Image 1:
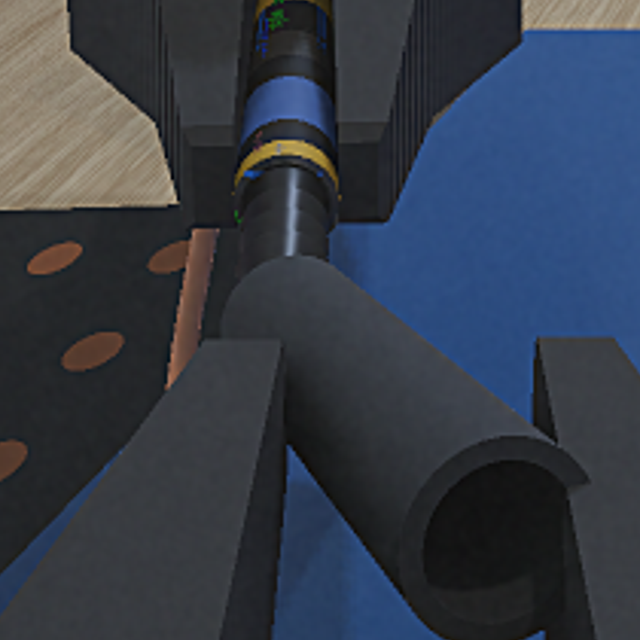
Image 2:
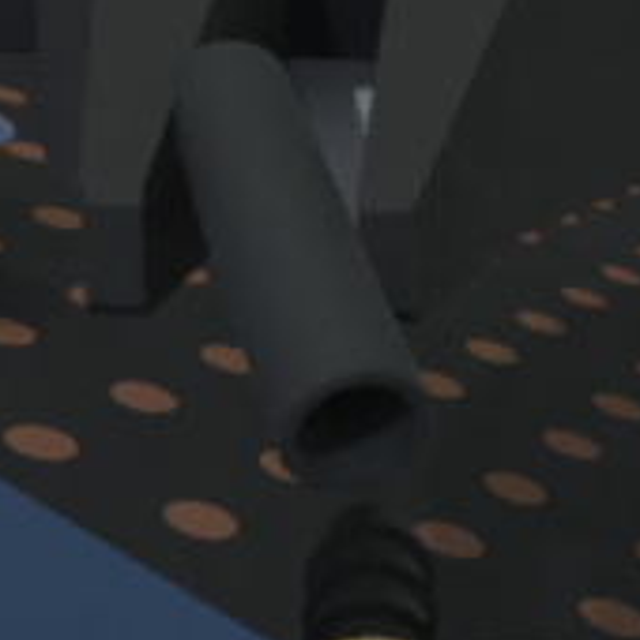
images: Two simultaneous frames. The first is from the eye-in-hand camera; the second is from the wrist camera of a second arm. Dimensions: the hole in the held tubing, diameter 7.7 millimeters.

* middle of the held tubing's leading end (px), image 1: (290, 324)
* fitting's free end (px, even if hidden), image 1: (282, 294)
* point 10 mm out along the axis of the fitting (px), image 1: (279, 362)
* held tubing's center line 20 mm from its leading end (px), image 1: (371, 407)
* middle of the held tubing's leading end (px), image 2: (357, 433)
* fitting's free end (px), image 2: (370, 545)
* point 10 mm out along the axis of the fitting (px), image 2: (370, 463)
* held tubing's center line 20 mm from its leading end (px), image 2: (285, 249)
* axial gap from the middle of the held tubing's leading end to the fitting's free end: 9 mm
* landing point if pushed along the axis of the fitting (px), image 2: (355, 506)
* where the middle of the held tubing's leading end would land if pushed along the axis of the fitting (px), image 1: (292, 264)
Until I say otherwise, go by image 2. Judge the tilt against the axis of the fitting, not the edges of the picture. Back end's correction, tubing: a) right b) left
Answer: a
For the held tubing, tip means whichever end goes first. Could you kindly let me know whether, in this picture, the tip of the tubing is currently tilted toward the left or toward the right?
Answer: The tip is tilted toward the right.
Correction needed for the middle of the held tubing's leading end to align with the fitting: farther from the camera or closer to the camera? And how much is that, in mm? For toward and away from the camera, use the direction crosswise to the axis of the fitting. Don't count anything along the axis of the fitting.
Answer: 3 mm farther
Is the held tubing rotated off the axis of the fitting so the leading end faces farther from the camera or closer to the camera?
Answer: farther
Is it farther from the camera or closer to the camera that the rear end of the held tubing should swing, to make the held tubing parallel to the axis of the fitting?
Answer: farther
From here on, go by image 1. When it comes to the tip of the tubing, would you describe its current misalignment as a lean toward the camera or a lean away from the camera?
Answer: Away
